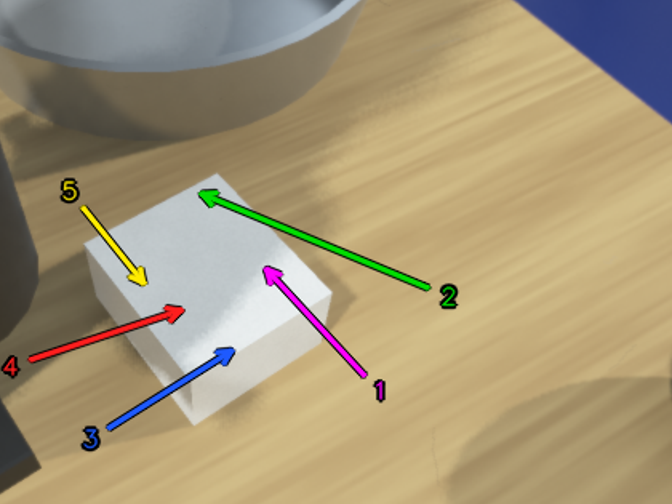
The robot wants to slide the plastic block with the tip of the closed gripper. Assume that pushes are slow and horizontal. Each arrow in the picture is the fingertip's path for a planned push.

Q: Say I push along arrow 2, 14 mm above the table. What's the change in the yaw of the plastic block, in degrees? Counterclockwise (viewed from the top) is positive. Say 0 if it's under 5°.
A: 13
